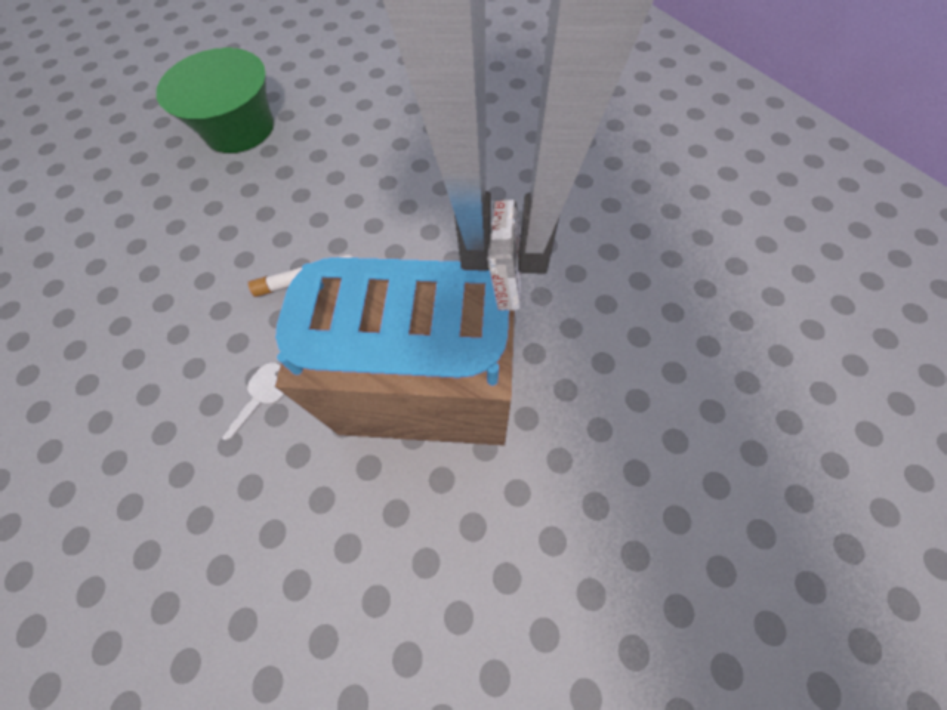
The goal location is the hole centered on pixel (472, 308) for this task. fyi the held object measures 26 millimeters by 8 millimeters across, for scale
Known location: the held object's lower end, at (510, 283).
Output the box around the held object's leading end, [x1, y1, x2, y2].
[501, 259, 520, 309]
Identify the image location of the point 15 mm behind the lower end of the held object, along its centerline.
(506, 257)
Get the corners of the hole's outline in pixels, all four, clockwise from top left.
(464, 280), (485, 281), (481, 337), (459, 336)
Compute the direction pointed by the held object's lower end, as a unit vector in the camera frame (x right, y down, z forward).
[0.17, 0.49, 0.86]
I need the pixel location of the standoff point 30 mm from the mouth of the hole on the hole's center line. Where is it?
(469, 266)
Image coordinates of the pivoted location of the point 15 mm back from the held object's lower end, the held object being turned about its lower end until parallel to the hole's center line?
(512, 259)
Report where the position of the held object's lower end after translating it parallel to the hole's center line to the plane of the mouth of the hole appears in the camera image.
(509, 308)
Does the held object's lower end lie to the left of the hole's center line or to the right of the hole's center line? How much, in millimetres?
Right, 15.6 mm
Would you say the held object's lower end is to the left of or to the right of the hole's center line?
Right
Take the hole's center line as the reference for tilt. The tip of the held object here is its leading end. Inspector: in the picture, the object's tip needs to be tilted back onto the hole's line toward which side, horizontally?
Left
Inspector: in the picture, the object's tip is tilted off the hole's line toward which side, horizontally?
Right
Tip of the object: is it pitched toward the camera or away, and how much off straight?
Toward, 5°
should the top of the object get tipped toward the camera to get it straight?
yes
